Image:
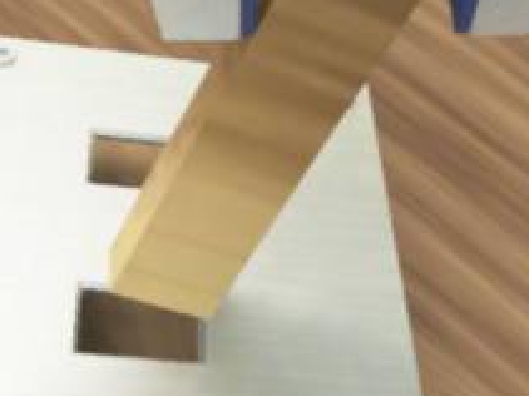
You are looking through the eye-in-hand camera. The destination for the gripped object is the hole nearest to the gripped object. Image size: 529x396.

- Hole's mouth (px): x=140, y=321
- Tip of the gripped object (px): x=156, y=288
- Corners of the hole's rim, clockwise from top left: x=82, y=284, x=199, y=295, x=200, y=359, x=76, y=349
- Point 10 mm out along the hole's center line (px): x=149, y=282
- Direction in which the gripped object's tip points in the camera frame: [-0.44, 0.73, 0.53]
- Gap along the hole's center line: 3.7 mm
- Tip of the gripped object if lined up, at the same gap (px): x=143, y=307
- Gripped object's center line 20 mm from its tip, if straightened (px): x=178, y=201
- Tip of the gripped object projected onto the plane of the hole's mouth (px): x=152, y=302

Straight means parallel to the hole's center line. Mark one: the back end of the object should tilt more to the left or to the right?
left

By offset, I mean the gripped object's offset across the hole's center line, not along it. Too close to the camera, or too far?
Too far.

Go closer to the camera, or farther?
Closer.

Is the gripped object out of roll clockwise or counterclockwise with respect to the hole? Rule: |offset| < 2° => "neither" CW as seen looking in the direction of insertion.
neither

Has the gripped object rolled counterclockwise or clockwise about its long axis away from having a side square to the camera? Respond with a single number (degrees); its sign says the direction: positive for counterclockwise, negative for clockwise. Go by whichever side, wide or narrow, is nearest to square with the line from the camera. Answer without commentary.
23

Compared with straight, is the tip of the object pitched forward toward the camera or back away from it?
The tip is pitched forward toward the camera.
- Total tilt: 20°
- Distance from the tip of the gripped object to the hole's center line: 4.0 mm
